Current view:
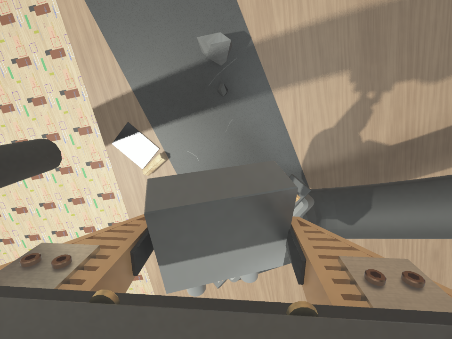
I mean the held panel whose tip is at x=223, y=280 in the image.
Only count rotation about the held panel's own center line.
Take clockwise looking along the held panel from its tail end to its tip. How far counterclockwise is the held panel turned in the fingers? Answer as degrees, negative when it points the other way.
17.6

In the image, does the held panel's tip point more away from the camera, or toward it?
Away
